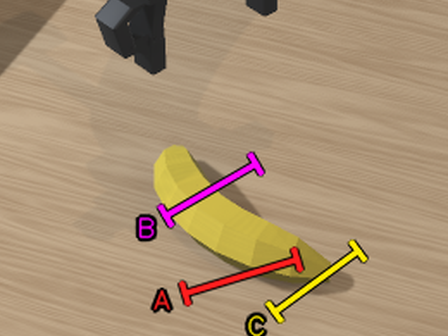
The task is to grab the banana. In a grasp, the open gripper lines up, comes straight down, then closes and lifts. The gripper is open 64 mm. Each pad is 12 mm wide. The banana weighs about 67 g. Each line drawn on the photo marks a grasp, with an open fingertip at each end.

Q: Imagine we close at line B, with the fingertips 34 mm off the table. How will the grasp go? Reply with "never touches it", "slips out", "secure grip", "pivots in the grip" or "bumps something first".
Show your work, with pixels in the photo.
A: Open fingertips: (166, 215) and (255, 164)
Way in: clear.
Between the pads: nothing. They close 6 mm short of it.
Answer: never touches it
